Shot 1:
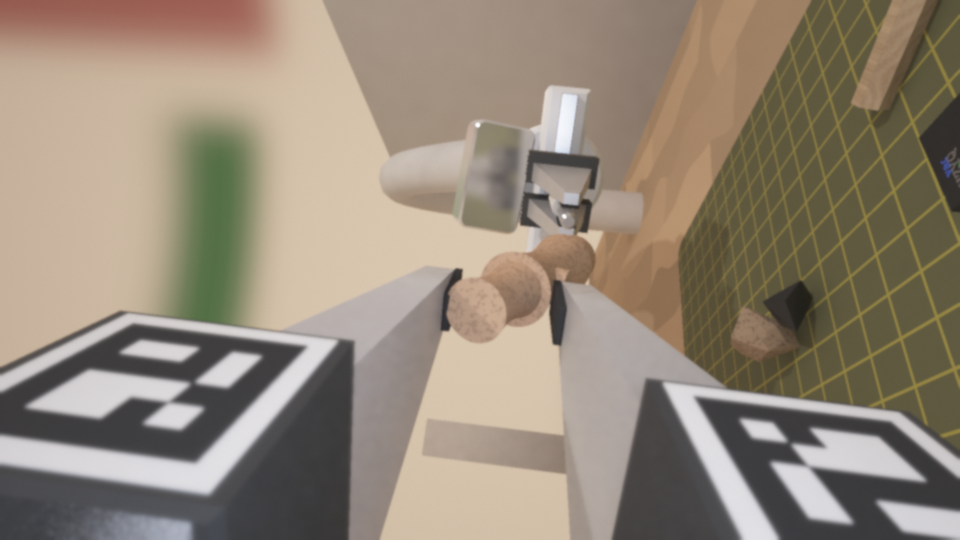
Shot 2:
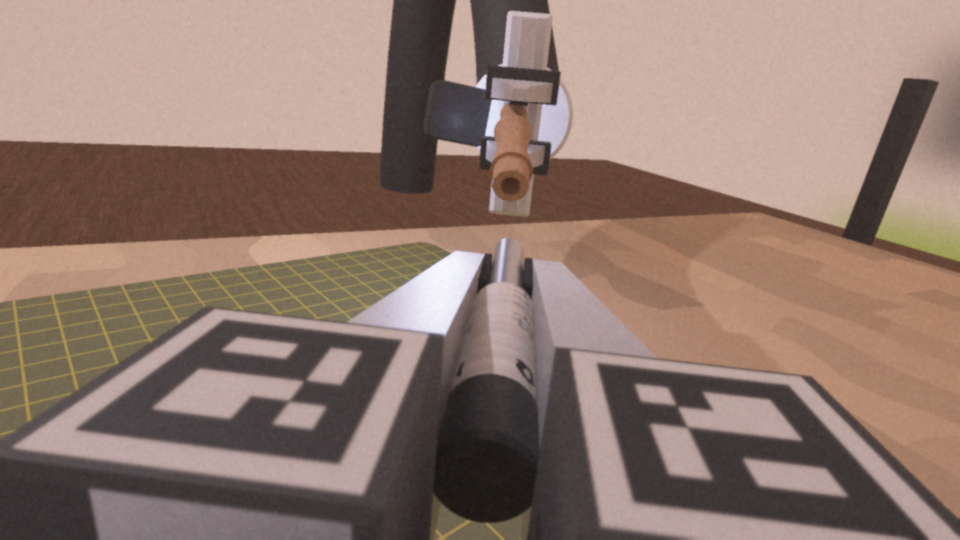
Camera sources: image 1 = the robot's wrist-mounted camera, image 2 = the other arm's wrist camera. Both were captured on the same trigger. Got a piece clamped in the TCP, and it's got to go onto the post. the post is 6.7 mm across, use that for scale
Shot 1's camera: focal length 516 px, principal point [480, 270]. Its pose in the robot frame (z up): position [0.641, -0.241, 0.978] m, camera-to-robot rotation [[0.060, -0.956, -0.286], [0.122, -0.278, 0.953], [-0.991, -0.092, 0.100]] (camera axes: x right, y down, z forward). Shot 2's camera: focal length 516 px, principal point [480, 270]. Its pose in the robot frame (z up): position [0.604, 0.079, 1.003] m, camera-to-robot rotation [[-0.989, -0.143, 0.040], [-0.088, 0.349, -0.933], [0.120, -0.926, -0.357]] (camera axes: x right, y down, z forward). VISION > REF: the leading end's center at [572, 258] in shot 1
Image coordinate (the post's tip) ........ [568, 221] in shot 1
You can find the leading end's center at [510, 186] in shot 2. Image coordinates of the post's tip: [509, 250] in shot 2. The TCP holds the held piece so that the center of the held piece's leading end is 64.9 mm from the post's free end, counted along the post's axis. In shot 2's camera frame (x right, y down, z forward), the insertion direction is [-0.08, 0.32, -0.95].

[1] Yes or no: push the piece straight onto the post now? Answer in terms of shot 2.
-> No. Tilt the piece's back end 3 degrees right and 22 degrees away from the camera, pivoting on its leading end. Shift the piece 2.1 mm right and 4.3 mm away from the camera. Then slide it straight on.
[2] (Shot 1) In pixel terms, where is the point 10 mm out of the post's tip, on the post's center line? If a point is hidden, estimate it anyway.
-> [571, 226]
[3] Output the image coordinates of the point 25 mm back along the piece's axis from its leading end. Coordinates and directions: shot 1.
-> [541, 274]
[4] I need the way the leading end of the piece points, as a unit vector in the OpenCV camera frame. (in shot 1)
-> [0.45, -0.18, 0.88]
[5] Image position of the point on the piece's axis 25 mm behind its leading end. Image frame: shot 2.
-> [512, 152]
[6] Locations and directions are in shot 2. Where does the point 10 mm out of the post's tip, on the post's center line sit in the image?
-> [510, 239]
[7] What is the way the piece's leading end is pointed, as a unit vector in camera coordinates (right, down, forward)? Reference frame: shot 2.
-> [-0.07, 0.65, -0.76]
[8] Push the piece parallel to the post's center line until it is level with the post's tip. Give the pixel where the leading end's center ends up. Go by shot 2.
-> [502, 231]
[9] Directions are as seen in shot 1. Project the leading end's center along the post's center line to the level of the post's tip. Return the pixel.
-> [558, 215]
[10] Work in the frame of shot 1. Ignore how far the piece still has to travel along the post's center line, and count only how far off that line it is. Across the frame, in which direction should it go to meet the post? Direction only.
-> right
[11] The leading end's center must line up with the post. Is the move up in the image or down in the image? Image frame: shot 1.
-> down
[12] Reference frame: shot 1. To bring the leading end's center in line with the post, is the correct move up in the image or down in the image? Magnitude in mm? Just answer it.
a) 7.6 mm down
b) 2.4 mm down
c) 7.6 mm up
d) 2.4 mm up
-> b
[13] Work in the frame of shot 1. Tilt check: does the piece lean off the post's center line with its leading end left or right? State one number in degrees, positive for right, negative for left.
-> 22
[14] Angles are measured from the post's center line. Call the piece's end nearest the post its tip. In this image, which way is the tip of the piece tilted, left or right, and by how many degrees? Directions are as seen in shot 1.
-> Right, 22 degrees
